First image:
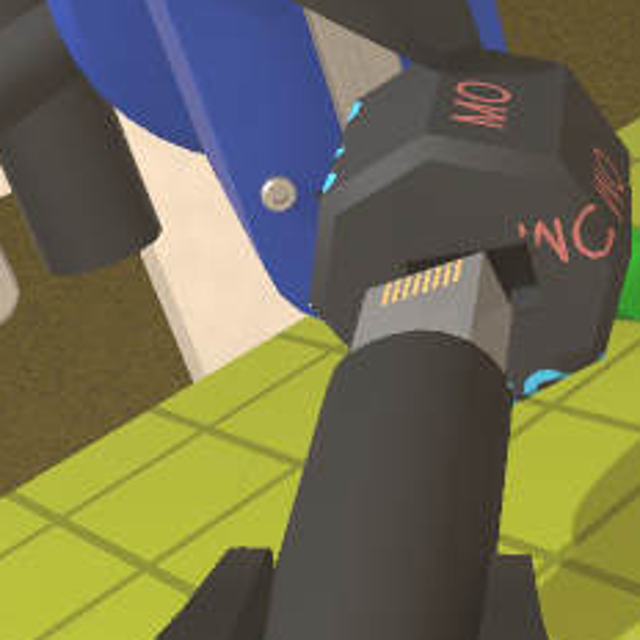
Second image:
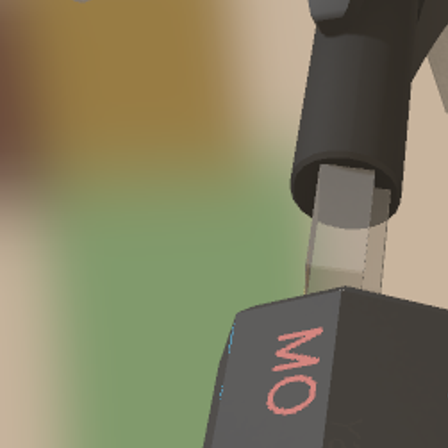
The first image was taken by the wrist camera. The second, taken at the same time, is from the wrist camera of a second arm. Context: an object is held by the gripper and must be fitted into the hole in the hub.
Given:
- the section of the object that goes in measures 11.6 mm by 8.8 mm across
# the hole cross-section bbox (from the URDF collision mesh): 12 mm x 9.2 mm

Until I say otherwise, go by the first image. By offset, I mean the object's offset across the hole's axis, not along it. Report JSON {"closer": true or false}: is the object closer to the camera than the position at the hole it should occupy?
{"closer": true}
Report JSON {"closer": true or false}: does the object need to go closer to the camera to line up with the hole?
{"closer": false}
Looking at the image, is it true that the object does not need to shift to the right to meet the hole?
No
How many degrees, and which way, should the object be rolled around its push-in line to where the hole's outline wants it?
11° clockwise.
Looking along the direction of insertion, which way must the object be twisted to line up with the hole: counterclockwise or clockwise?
clockwise
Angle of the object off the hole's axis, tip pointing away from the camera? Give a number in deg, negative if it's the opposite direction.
0
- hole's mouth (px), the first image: (474, 282)
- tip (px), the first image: (440, 297)
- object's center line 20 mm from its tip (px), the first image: (413, 436)
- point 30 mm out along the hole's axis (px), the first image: (440, 487)
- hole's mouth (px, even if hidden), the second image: (357, 358)
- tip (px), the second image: (332, 296)
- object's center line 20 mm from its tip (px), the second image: (349, 164)
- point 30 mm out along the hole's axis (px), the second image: (379, 157)
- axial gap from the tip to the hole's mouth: 7.3 mm
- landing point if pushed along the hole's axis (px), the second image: (325, 350)
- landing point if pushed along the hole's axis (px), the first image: (448, 255)
